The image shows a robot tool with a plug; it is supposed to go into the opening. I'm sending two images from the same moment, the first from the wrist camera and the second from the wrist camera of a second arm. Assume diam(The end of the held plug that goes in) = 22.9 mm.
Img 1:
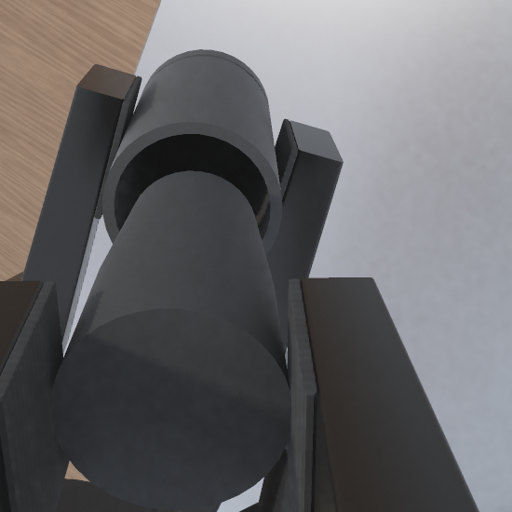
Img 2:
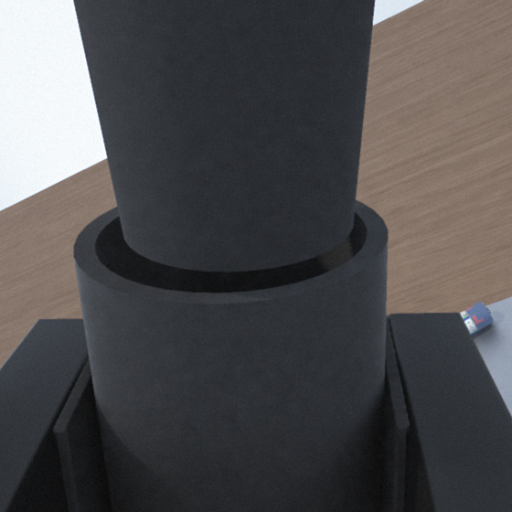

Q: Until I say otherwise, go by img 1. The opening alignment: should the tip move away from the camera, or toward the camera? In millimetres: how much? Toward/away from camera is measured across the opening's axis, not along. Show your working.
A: Img 1: tip at (192, 231), opening at (192, 209)
Img 2: tip at (238, 222), opening at (231, 232)
Let g be the gap along the axis, d the offset away from img 1's camera, and s the offset to the right in img 1
s ≈ 0.5 mm
In img 1 it looks 3.2 mm out along the axis: 0.37 g + 0.93 d = 3.2
In img 2 it looks 0.8 mm out along the axis: 0.93 g - 0.38 d + 0.02 s = 0.8
Solving: g = 1.9 mm, d = 2.7 mm
Final answer: 2.7 mm toward
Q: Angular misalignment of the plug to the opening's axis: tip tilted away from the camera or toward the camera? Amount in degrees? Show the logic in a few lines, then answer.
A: If it were straight, the plug would be seen about 23° from end-on
It's seen about 24° from end-on
Its rear end leans 24 - 23 = 1° away from the camera, so its tip points toward the camera
Final answer: 1 degree toward
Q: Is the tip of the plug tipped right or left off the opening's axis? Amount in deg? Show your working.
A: Tip at (192, 231)
30 mm back along its center line: (181, 334)
If it were straight, that would be at (180, 331)
The difference has a component of 0.4 px right
At about 8.58 px/mm, that's 0.4 / 8.58 = 0.0 mm
Its rear end leans asin(0.0 / 30) = 0° that way
Final answer: 0 degrees
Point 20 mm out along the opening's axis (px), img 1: (184, 266)
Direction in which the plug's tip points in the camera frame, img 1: [0.01, -0.40, 0.91]
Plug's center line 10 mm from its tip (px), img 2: (232, 103)
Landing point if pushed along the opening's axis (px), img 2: (240, 243)
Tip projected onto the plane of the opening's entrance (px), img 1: (193, 226)
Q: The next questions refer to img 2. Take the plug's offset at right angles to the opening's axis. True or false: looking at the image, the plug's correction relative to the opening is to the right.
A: False
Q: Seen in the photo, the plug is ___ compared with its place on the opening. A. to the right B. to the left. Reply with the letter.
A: A
